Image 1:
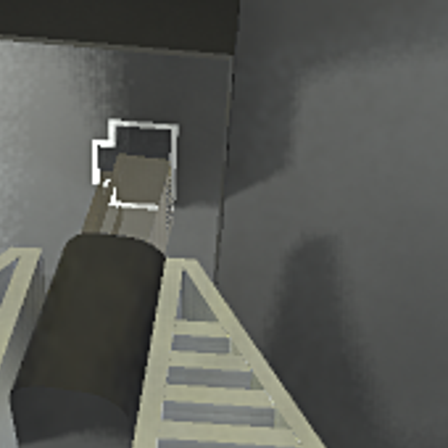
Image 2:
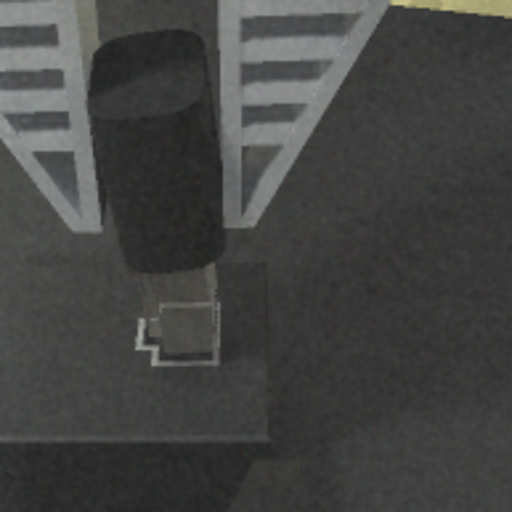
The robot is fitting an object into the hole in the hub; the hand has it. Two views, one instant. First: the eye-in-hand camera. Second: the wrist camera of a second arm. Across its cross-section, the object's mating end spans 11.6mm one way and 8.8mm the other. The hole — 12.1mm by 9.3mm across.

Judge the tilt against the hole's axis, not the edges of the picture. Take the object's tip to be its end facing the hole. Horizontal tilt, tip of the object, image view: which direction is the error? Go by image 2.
Right

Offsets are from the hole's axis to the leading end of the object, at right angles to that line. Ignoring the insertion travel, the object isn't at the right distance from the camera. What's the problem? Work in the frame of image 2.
It's too close to the camera.

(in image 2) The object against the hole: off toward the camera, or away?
toward the camera

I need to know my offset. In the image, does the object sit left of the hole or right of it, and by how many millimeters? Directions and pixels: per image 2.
Right of it, 0.8 mm

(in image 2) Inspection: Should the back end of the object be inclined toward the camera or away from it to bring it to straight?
The back end should be inclined 8° away from the camera.

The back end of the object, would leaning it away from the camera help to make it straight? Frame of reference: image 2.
Yes
